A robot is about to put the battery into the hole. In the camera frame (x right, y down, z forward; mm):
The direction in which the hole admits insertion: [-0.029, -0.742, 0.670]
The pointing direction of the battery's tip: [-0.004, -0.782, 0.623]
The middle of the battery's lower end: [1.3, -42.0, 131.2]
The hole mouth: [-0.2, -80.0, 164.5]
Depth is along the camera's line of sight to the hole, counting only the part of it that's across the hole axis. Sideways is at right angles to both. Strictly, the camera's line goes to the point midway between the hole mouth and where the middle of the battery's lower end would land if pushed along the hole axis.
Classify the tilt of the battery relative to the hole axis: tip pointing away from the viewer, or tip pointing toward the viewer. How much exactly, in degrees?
3° toward

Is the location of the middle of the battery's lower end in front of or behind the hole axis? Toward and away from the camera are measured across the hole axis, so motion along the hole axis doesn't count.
Behind

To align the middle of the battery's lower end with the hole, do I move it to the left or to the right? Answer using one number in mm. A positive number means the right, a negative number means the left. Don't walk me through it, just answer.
0.0

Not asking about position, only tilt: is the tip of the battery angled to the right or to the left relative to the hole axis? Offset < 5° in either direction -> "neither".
neither
